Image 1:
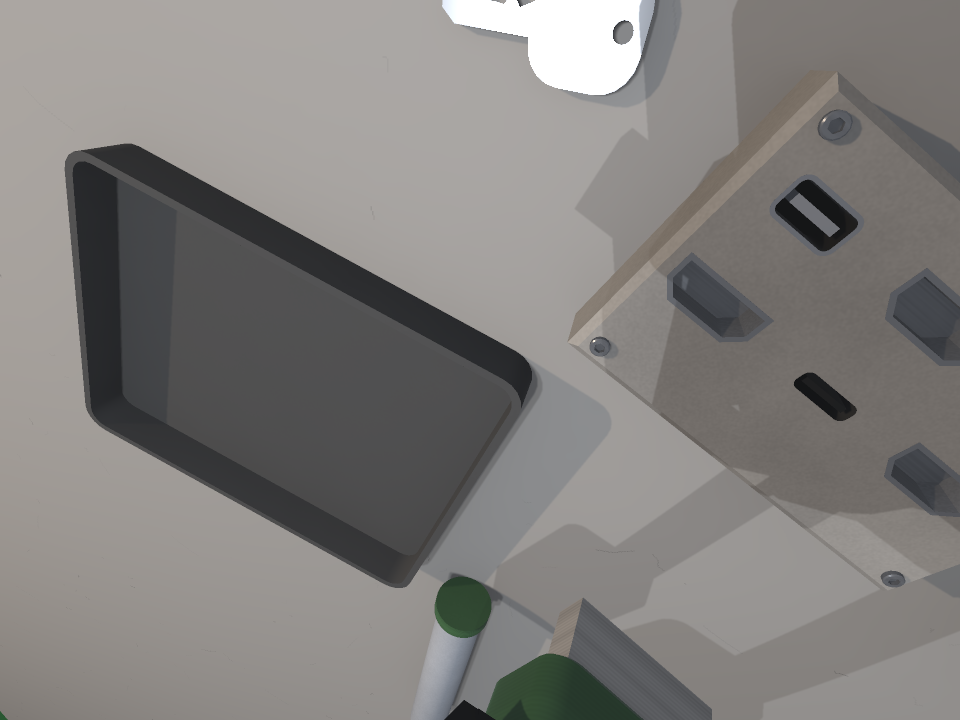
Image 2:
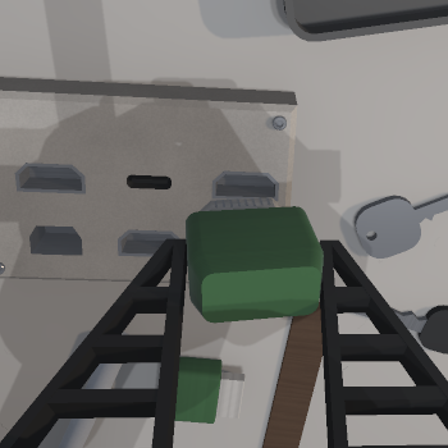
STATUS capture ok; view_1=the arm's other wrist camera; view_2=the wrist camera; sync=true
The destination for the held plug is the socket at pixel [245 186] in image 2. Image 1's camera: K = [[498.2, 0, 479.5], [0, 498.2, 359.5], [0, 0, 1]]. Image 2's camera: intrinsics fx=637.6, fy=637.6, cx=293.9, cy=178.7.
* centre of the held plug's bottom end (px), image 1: [625, 661]
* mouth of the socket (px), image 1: [712, 304]
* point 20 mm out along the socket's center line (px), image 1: [725, 350]
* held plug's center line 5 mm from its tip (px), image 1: [620, 701]
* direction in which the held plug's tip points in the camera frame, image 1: [0.37, -0.38, 0.85]
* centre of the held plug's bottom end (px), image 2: [241, 212]
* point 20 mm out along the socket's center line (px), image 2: [244, 211]
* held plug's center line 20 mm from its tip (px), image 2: [253, 260]
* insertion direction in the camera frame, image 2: [-0.05, -0.38, 0.92]
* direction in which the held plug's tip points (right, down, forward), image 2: [-0.19, -0.42, 0.89]
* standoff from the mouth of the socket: 67 mm
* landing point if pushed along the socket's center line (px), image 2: [246, 121]
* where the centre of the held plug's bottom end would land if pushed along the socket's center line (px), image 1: [636, 372]

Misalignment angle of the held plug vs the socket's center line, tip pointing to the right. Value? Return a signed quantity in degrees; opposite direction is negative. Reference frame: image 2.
-8

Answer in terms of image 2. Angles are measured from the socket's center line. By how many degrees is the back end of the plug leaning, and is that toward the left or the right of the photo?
8°, toward the right.

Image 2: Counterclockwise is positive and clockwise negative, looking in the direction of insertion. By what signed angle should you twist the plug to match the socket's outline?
-2°

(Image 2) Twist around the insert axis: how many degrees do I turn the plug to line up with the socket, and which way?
2°, clockwise

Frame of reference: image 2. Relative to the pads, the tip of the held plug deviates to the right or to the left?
left

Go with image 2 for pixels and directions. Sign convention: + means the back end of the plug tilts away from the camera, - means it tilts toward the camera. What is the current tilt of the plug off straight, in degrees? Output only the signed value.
+2

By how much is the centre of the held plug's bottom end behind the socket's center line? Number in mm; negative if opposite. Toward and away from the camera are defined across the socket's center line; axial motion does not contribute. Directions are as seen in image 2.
-22
